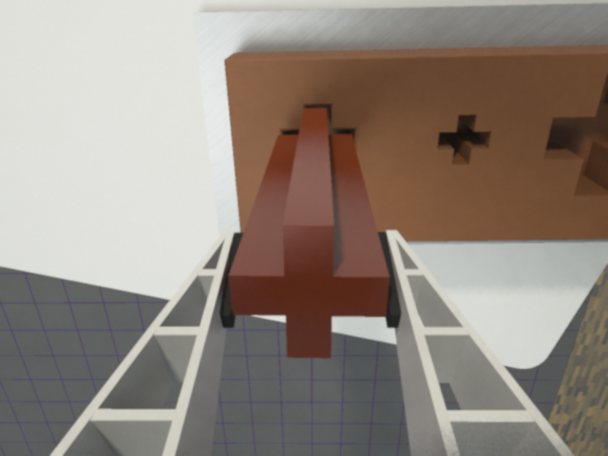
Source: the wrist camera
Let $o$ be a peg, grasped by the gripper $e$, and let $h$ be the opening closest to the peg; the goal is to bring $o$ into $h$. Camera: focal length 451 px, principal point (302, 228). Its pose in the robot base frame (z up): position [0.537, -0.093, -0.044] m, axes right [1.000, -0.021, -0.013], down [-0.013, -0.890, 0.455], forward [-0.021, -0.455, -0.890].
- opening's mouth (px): (318, 142)
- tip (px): (314, 145)
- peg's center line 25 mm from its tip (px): (314, 163)
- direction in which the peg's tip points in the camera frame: [0.04, -0.43, 0.90]
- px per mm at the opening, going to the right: 2.3
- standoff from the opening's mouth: 0.0134 m
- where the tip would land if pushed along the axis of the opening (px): (314, 136)
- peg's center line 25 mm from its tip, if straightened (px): (315, 165)
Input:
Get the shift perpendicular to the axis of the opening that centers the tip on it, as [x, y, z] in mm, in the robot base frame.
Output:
[1.8, -2.8, 0.0]
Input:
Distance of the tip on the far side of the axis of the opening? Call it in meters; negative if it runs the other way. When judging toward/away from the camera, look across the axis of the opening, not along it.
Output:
-0.0029
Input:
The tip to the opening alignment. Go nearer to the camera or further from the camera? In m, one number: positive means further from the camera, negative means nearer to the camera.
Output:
0.0029
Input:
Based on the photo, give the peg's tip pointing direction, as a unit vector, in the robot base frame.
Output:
[0.02, -0.03, -1.00]
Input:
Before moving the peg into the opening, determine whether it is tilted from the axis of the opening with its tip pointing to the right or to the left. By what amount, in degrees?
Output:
1.2° right
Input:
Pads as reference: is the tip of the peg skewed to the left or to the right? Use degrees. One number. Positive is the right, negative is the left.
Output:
1.3
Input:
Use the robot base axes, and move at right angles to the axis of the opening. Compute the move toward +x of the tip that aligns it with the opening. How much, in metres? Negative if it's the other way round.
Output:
0.0018
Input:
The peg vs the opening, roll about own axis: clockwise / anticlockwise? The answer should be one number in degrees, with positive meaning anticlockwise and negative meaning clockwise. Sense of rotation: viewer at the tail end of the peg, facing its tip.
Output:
-0.6
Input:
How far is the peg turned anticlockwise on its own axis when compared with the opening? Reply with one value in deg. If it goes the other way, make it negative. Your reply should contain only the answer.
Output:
-0.6
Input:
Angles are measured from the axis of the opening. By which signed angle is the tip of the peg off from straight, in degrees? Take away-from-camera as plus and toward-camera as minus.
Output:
+1.8°
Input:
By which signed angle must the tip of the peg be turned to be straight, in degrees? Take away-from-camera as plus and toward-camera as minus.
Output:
-1.8°
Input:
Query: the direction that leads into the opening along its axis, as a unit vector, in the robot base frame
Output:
[0.00, 0.00, -1.00]
